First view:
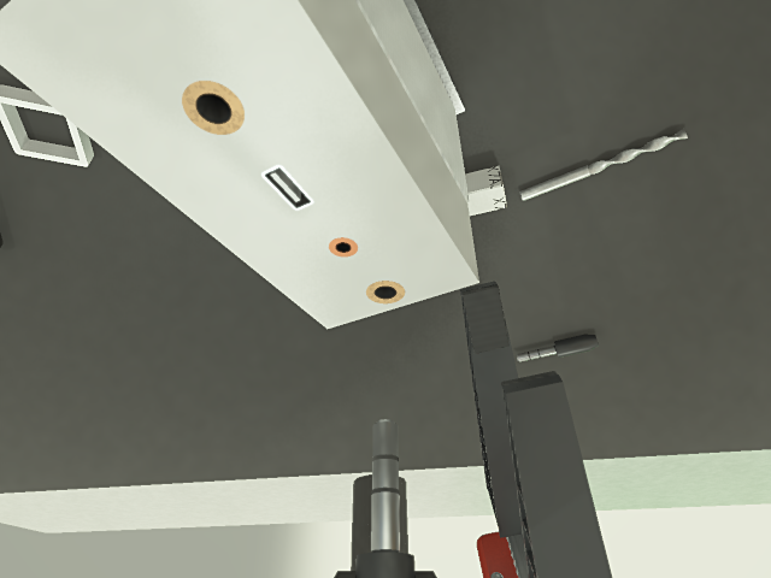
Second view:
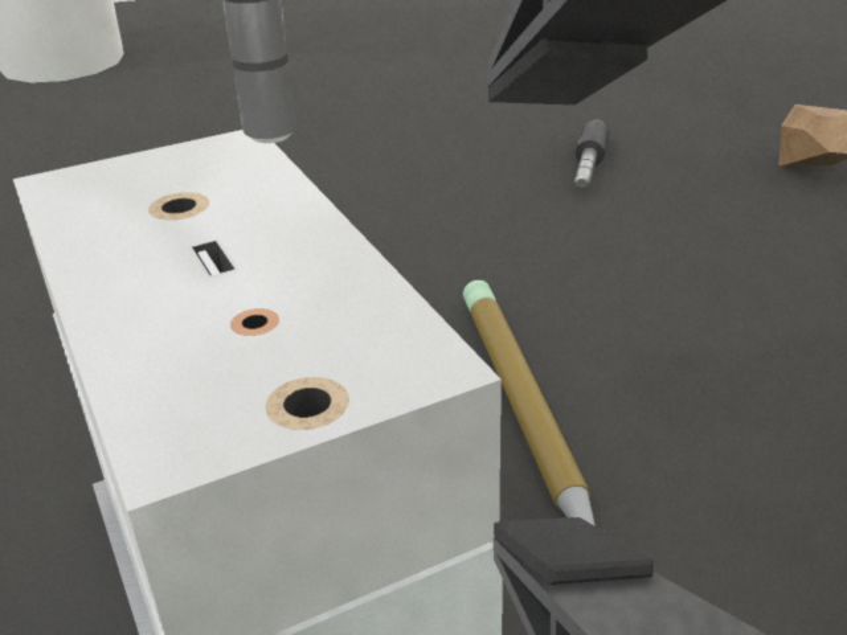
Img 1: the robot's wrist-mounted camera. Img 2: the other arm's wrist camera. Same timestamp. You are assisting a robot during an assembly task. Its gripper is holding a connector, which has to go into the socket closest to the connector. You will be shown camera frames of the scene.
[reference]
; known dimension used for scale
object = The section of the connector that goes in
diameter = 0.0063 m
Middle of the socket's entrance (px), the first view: [385, 292]
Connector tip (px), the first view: [385, 422]
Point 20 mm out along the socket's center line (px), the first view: [385, 349]
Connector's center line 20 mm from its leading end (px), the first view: [385, 506]
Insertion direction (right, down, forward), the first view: [0.00, -0.80, 0.59]
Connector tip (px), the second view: [270, 135]
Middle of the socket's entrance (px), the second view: [307, 402]
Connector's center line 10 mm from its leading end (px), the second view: [259, 53]
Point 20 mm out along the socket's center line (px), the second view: [291, 285]
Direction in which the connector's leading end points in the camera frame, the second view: [0.03, 0.82, 0.57]
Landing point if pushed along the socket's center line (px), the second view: [307, 402]
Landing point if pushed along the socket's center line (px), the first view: [385, 292]
